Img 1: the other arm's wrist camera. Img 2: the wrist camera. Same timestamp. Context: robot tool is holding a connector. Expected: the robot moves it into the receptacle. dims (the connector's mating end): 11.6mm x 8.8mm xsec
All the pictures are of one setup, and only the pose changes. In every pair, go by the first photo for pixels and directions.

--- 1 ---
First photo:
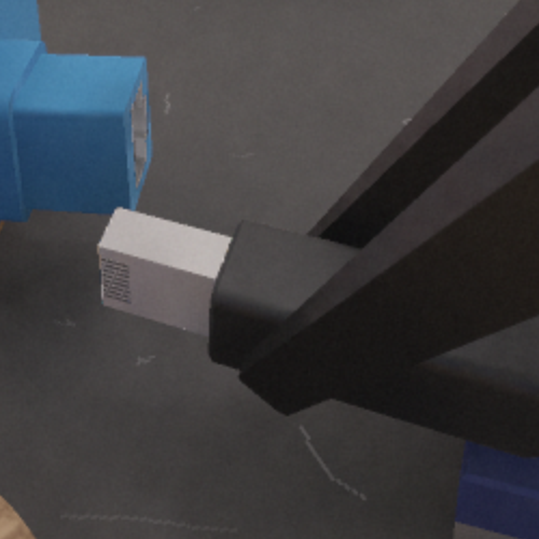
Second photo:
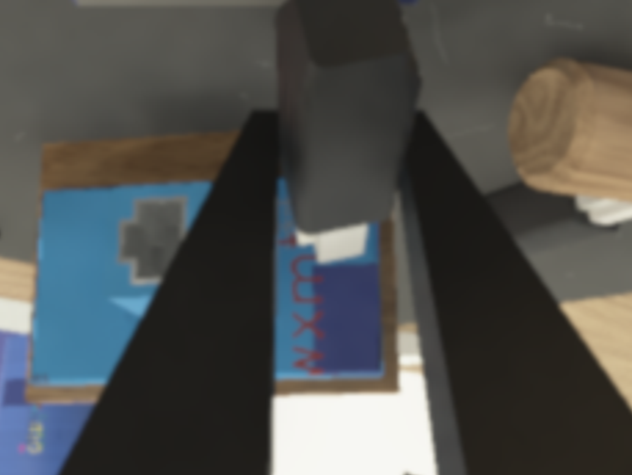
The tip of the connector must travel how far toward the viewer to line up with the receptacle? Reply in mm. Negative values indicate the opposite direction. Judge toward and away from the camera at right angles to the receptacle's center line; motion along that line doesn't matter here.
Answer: -21.6
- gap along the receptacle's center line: 1.1 mm

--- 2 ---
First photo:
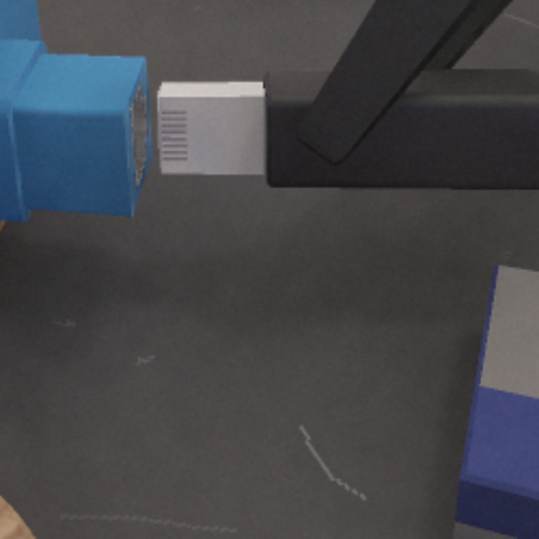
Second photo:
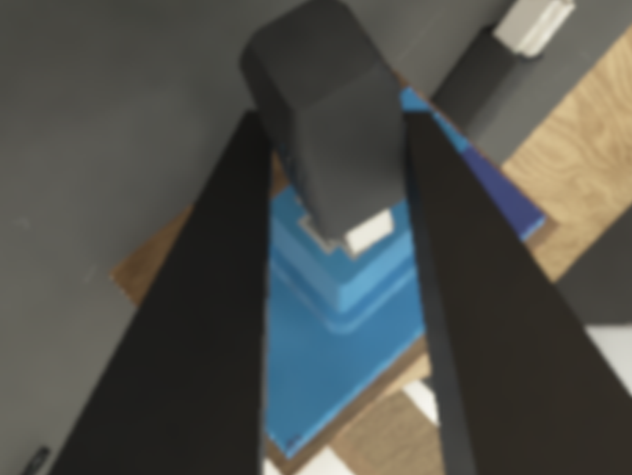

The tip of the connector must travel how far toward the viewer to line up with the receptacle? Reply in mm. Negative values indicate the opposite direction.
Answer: -1.1
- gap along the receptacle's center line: 3.2 mm

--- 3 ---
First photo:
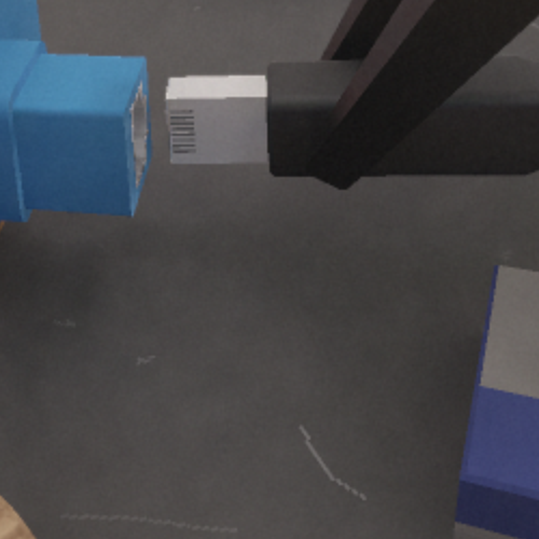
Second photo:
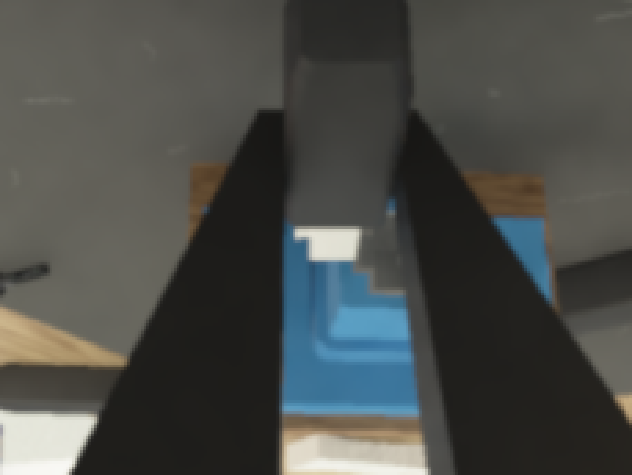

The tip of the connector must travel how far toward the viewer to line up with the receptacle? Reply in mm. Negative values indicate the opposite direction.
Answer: +10.3
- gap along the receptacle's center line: 2.7 mm
